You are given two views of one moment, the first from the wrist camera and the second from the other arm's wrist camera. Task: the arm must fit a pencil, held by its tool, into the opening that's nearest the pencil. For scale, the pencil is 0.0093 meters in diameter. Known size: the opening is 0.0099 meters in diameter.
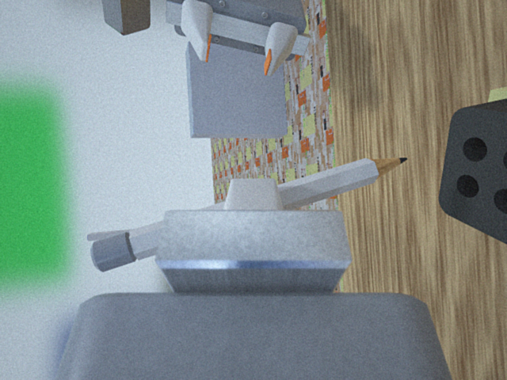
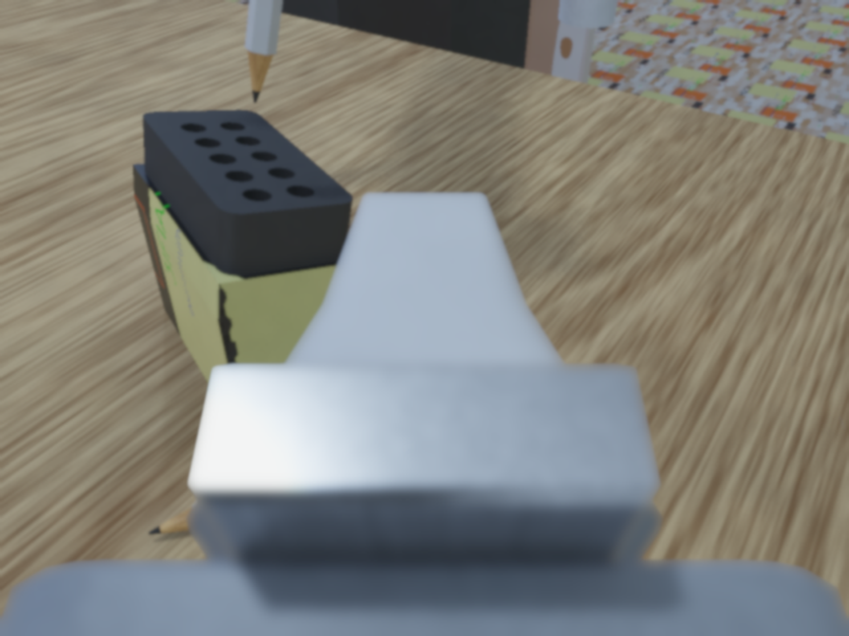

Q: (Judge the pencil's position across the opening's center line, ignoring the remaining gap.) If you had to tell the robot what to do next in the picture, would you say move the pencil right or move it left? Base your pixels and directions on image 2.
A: I'd say move it right.

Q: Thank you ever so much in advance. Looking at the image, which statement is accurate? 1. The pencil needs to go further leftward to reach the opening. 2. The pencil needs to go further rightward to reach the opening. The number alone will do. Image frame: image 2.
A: 2

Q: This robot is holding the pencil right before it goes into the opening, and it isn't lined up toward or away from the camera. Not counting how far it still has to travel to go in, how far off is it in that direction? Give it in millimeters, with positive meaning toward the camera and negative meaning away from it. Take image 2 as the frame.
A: +2.2 mm

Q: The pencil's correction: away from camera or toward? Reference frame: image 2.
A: Away from the camera.

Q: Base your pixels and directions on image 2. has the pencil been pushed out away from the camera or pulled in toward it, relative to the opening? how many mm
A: pulled in toward the camera, 2.2 mm

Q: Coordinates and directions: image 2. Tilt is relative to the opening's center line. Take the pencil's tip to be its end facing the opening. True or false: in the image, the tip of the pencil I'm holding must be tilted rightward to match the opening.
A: True

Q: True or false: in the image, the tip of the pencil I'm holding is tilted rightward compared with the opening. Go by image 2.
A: False
